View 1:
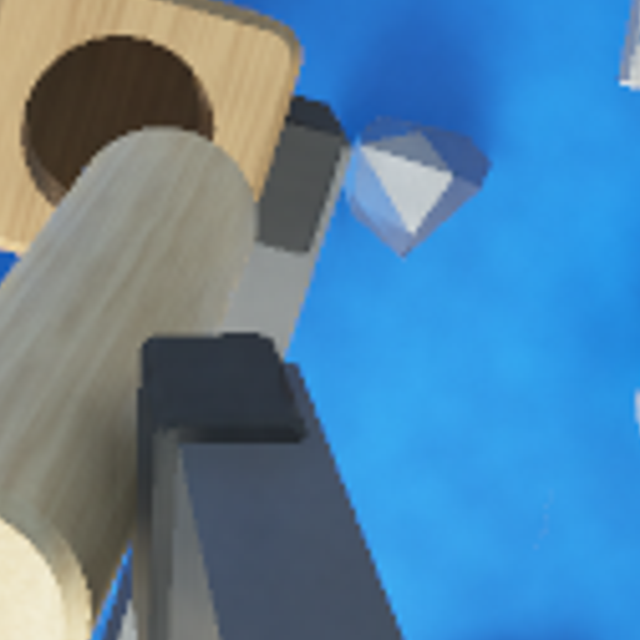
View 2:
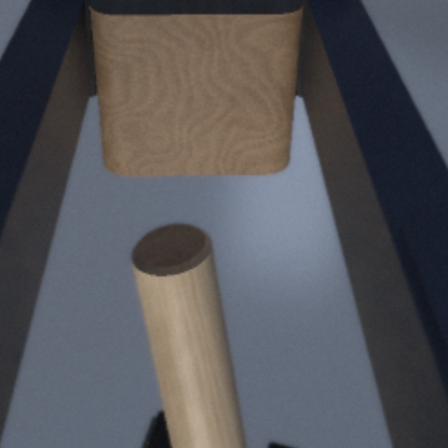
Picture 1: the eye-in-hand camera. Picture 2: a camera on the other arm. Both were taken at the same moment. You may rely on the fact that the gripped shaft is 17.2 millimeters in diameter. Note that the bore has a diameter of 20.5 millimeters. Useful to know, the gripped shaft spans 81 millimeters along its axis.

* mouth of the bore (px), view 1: [117, 134]
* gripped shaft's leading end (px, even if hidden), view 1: [166, 215]
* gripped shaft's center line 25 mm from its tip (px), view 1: [116, 302]
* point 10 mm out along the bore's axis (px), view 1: [119, 143]
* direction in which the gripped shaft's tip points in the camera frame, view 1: [0.24, -0.44, 0.87]
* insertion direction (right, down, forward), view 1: [0.04, -0.30, 0.95]
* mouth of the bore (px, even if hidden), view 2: [195, 125]
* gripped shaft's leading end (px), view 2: [170, 244]
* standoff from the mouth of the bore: 28.5 mm
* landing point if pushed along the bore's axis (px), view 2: [168, 137]
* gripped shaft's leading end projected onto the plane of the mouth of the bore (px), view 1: [154, 180]

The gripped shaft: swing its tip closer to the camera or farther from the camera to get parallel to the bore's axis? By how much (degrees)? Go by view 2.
12° closer

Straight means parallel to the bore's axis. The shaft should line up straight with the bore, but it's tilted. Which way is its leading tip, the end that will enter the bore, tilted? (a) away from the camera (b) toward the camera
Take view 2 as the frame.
a

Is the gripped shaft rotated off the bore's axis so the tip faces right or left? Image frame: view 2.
left

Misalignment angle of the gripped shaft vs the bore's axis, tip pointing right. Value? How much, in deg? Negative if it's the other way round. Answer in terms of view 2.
-9

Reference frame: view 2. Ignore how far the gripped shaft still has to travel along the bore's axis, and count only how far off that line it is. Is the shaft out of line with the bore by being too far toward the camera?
Yes

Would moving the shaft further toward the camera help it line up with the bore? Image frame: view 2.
No
